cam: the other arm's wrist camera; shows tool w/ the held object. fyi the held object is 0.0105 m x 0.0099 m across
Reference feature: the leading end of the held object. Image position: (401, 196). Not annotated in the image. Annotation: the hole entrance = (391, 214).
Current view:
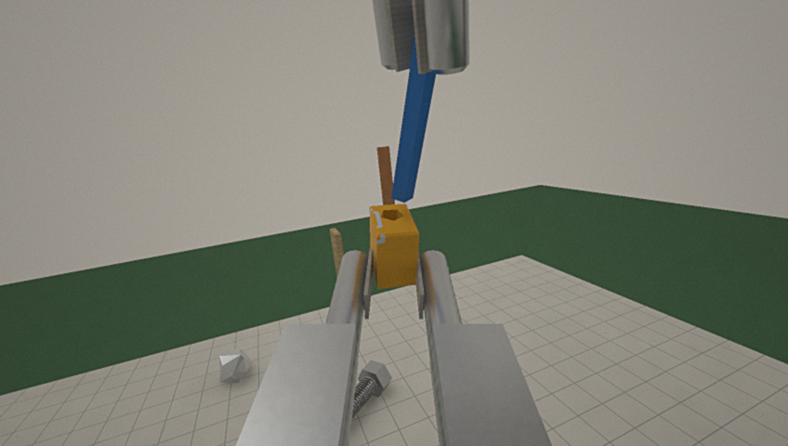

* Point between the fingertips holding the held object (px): (421, 69)
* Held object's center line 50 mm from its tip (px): (419, 81)
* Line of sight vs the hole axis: 60 degrees
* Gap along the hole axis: 7.6 mm
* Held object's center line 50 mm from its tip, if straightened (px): (404, 79)
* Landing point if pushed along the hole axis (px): (400, 211)
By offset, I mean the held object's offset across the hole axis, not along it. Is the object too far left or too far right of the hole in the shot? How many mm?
Right, 4.1 mm
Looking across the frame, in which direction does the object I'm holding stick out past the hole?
To the right.
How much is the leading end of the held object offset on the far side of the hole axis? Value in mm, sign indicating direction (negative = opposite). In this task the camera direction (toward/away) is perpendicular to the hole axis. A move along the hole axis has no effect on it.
3.6
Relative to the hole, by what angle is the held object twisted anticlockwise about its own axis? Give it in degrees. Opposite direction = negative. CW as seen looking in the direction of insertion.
3
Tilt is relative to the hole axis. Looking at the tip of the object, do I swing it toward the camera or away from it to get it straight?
Toward
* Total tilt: 7 degrees
